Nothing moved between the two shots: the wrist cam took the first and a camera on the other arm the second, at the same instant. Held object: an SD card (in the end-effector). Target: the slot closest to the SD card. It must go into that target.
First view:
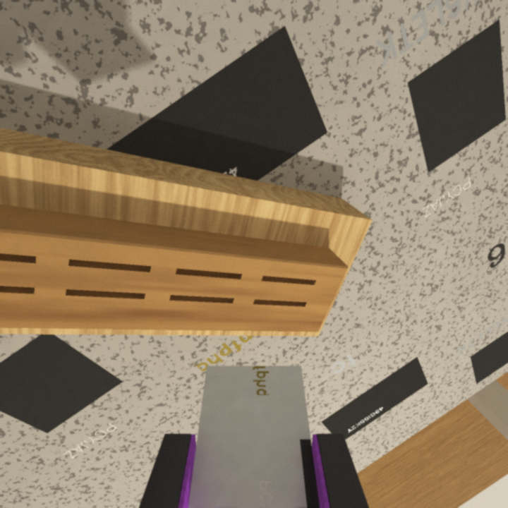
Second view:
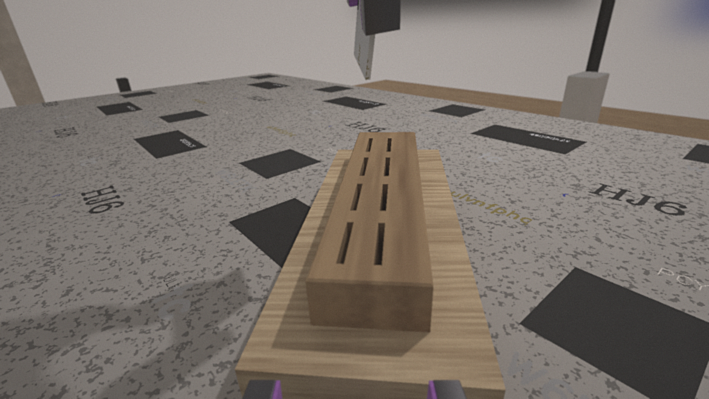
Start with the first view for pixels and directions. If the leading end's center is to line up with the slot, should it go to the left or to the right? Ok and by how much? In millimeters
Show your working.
Leading end at (254, 367), slot at (210, 274)
Gap along the axis ≈ 44.8 mm
Pushed straight in, it lands at (213, 274)
Its miss has a component of 2.6 px to the right
Scale that way ≈ 2.84 px/mm
Offset = 2.6 / 2.84 = 0.9 mm
Final answer: left, 0.9 mm
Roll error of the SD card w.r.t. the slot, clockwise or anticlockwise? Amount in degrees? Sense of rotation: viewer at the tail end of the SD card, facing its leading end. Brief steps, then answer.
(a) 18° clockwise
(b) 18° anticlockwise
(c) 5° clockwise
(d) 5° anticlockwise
Across its leading end, its midline runs from (207, 367) to (300, 367)
Matched to the slot, that would run from (208, 358) to (297, 377)
So it's rolled about 18° anticlockwise
Final answer: b
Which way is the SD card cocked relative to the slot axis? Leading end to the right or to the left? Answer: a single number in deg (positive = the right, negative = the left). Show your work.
Leading end at (254, 367)
30 mm back along its center line: (254, 498)
If it were straight, that would be at (305, 485)
The difference has a component of 52.8 px to the left
At about 5.4 px/mm, that's 52.8 / 5.4 = 9.8 mm
Its tail end leans asin(9.8 / 30) = 19° that way, so its leading end points to the right
Final answer: 19
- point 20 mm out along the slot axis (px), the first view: (224, 308)
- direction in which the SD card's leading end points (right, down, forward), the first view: [0.00, -0.56, 0.83]
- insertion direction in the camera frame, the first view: [-0.33, -0.49, 0.81]
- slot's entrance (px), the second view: (364, 166)
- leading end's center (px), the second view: (361, 66)
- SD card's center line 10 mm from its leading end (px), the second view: (363, 43)
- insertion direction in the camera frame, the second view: [0.04, 0.90, 0.44]
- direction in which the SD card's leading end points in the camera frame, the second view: [-0.08, 0.71, 0.70]
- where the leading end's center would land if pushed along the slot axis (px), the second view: (364, 165)
